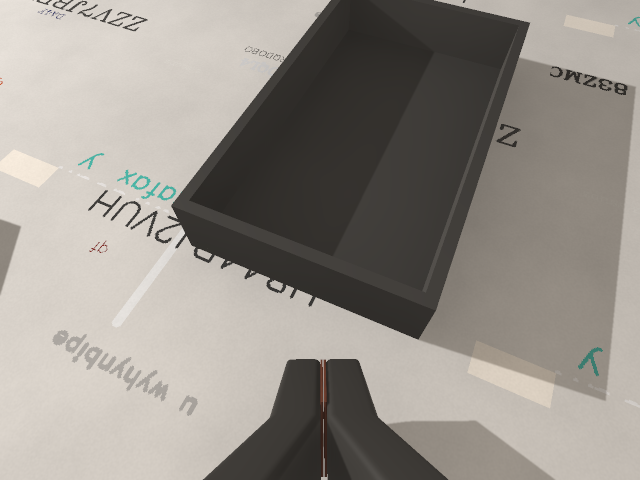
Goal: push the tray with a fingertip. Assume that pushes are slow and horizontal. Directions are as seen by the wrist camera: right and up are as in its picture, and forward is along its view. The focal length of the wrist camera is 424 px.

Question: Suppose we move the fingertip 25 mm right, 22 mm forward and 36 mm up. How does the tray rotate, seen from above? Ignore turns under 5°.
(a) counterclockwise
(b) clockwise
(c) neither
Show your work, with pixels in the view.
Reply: The push goes from (323, 392) to (399, 257).
In the view, it goes mostly up.
The center of mass is at (374, 133).
The push's line passes right of the center of mass.
Pushing up, right of the center of mass, turns it counterclockwise.
Answer: a
